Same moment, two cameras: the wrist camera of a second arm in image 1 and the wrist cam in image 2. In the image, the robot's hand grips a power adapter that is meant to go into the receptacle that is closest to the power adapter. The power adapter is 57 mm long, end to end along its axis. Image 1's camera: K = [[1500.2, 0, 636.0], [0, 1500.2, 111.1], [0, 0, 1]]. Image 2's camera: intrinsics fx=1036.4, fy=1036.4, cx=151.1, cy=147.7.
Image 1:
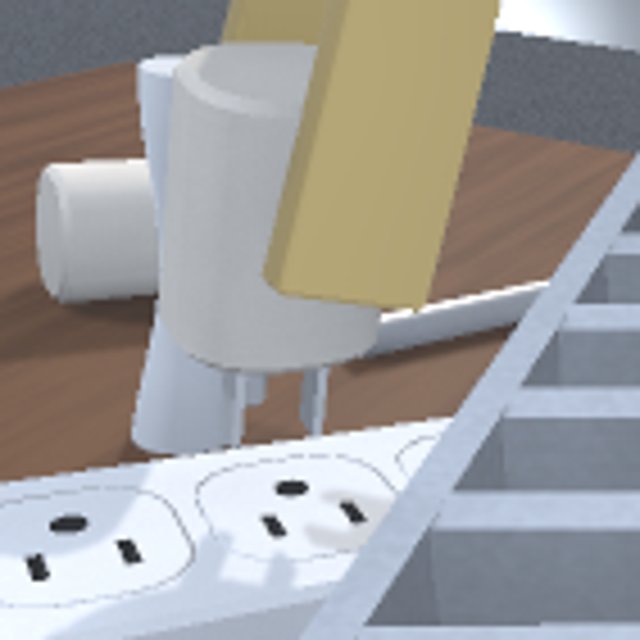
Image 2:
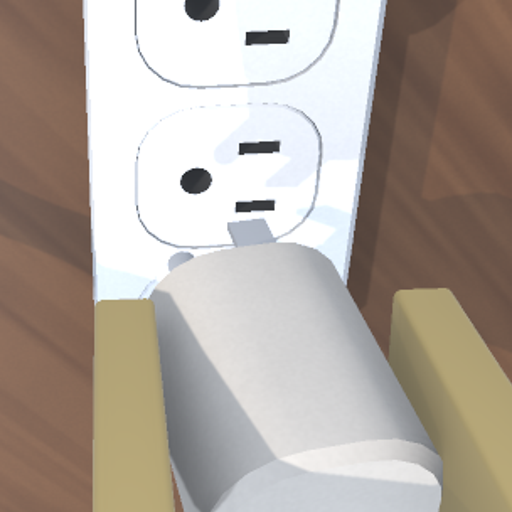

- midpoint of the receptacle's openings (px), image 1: (303, 504)
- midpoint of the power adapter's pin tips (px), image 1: (260, 418)
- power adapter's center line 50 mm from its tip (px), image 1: (287, 118)
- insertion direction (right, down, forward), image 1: [-0.09, 0.97, 0.22]
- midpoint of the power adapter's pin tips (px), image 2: (214, 256)
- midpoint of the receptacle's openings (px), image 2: (228, 179)
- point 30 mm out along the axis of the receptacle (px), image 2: (261, 291)
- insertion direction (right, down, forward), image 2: [-0.11, -0.55, 0.83]
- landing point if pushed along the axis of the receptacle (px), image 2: (202, 208)
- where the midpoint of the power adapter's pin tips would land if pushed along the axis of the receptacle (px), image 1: (257, 497)
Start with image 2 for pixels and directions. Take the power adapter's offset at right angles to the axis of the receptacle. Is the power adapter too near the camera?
No
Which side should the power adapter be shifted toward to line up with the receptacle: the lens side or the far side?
the lens side
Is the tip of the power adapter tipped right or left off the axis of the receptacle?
left
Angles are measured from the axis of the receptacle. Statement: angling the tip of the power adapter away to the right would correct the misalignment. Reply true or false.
true
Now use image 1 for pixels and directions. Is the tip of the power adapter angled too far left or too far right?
Too far left
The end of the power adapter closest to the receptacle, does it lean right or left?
It leans left.
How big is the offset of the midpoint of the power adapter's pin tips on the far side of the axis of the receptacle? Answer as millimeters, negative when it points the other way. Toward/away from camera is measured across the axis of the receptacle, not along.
2.4
